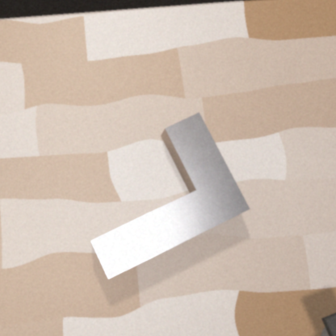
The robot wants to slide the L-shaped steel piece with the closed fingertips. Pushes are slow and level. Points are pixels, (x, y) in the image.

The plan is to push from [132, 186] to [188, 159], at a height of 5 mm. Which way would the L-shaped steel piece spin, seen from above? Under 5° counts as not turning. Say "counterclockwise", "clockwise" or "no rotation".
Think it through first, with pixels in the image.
In the image, it goes mostly right.
The center of mass is at [176, 203].
The push's line passes above the center of mass.
Pushing right, above the center of mass, turns it clockwise.
Answer: clockwise
